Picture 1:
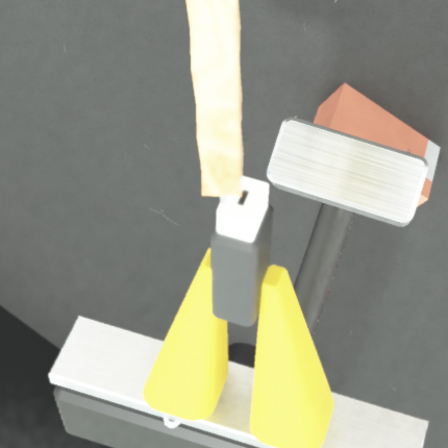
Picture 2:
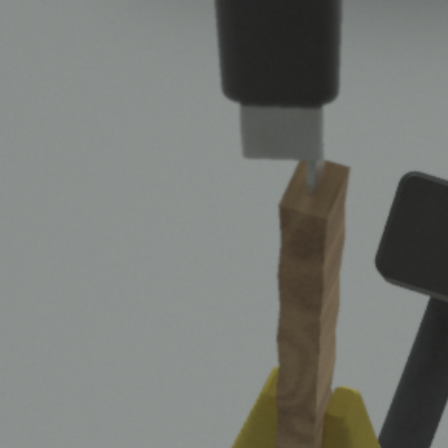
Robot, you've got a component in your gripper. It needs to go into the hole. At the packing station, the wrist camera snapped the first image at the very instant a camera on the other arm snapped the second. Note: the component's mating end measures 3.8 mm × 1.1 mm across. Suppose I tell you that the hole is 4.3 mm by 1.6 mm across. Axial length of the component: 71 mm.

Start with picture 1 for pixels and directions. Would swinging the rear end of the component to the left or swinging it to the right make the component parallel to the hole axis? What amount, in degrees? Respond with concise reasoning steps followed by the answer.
Tip at (224, 196)
30 mm back along its center line: (217, 71)
If it were straight, that would be at (224, 71)
The difference has a component of 7.2 px to the left
At about 6.76 px/mm, that's 7.2 / 6.76 = 1.1 mm
Its rear end leans asin(1.1 / 30) = 2° that way, so its tip points to the right
So: 2° right
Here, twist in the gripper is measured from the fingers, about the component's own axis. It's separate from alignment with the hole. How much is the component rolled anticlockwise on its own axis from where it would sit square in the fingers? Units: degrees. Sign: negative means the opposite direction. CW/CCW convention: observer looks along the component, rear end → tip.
-1
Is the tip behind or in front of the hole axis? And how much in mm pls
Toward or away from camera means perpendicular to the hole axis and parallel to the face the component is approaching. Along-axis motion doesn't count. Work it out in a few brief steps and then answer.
Tip at (224, 196), hole at (243, 197)
Gap along the axis ≈ 24.7 mm
Pushed straight in, it lands at (223, 273)
Its miss has a component of 76.6 px toward the viewer
Scale that way ≈ 4.01 px/mm
Offset = 76.6 / 4.01 = 19.1 mm
So: 19.1 mm in front
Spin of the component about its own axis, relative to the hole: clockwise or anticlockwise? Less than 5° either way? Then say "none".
Anticlockwise
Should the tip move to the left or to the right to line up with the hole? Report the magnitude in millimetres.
3.6 mm right
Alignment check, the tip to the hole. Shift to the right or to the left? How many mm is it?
3.6 mm right
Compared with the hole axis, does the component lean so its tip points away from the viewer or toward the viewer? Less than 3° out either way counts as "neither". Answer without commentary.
neither
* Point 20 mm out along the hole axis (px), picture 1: (245, 132)
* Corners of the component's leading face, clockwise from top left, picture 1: (221, 187), (227, 187), (226, 204), (220, 204)
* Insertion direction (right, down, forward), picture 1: [-0.07, 0.55, 0.83]
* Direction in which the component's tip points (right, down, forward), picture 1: [-0.04, 0.55, 0.83]
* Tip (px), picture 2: (316, 152)
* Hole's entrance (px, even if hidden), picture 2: (284, 120)
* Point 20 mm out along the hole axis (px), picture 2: (288, 248)
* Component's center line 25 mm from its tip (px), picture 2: (310, 278)
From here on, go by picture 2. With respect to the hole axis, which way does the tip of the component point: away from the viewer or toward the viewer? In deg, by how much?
1° toward
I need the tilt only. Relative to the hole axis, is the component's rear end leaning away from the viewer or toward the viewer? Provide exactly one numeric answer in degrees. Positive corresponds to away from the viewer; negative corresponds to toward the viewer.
1
